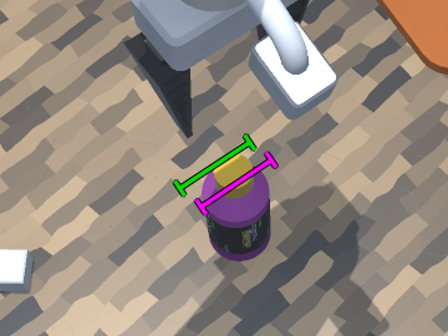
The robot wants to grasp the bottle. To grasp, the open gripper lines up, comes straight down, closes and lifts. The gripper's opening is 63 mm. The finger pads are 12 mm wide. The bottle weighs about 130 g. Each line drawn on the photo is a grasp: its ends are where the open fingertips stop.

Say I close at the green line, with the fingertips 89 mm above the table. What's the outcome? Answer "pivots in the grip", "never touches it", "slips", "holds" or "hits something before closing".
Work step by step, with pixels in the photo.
Open fingertips: (179, 188) and (249, 142)
Way in: clear.
The fingers overlap it by 2 mm from their tips.
They meet a corner or a slope.
That's too steep for friction to hold.
Answer: slips
